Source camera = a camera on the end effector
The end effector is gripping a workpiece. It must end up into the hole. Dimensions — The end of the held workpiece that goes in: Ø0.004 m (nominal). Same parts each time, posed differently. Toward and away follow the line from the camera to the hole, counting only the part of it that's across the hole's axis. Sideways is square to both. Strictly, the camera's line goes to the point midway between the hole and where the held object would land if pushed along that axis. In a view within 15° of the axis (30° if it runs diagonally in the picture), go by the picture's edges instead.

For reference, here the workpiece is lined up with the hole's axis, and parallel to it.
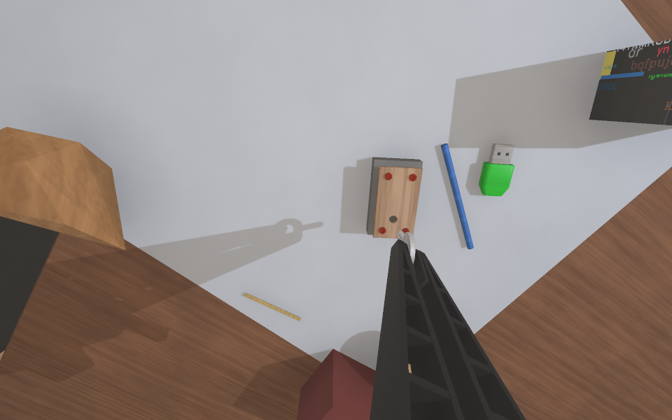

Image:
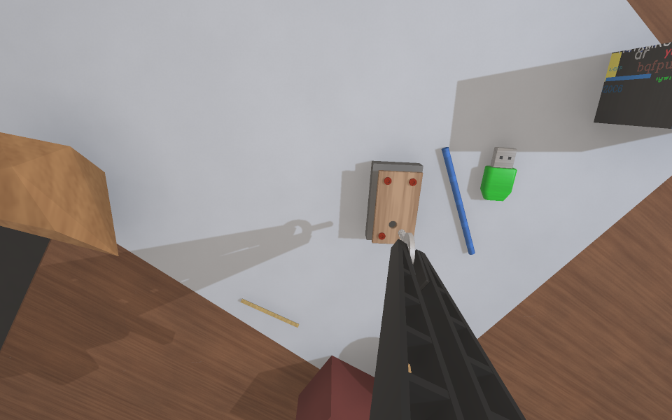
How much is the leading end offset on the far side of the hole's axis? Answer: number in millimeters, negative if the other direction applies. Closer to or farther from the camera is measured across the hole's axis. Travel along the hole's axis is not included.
-1.3

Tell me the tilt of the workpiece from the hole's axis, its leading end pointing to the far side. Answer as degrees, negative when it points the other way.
-2.1

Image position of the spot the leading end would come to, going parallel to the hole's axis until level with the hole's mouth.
[395, 221]

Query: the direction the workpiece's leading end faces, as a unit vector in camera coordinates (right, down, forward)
[0.02, -0.38, 0.92]
